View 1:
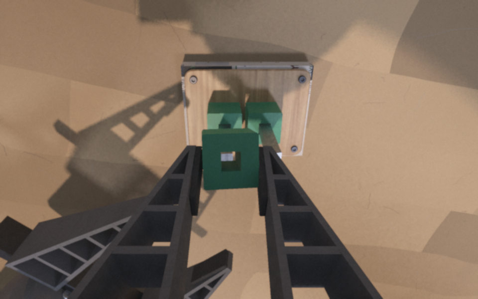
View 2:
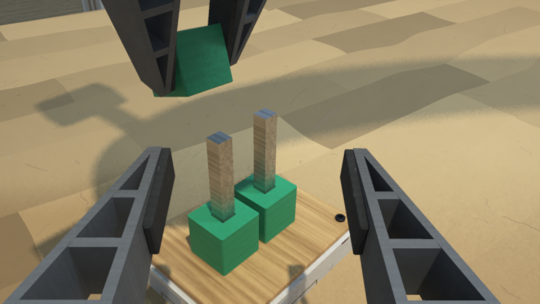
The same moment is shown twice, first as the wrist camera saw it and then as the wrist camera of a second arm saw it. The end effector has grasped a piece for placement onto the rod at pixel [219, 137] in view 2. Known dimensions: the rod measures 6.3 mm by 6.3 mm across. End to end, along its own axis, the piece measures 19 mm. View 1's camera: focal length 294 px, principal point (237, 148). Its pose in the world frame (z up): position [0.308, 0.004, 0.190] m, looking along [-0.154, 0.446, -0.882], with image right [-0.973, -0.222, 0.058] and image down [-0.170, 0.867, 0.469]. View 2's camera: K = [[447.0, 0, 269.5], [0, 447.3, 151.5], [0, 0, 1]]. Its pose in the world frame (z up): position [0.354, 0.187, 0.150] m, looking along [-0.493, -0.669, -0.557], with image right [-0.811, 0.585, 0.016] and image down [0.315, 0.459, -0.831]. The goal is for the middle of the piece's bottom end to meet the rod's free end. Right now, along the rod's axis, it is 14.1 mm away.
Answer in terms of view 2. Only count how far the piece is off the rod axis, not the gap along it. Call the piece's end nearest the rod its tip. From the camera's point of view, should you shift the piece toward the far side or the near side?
The near side
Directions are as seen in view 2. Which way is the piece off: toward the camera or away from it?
Away from the camera, 9.0 mm.
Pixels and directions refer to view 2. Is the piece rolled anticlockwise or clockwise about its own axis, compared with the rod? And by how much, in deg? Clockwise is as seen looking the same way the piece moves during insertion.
0.0°
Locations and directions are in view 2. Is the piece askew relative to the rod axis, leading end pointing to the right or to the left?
Right
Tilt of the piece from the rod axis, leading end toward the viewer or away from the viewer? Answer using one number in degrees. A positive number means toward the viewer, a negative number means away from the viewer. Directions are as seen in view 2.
17.1
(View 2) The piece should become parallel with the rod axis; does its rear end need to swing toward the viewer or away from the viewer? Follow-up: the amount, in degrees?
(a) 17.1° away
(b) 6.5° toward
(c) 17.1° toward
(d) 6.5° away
c
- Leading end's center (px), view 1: (226, 152)
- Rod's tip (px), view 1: (226, 159)
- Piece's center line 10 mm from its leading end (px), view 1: (228, 156)
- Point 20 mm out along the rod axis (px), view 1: (227, 183)
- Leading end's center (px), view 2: (193, 89)
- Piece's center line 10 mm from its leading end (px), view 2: (186, 59)
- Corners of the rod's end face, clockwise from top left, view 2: (205, 137), (219, 130), (232, 137), (218, 144)
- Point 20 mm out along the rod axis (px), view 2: (216, 83)
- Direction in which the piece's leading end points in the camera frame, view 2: [0.19, 0.93, 0.31]
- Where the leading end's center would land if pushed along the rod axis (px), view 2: (196, 125)
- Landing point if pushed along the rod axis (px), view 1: (225, 137)
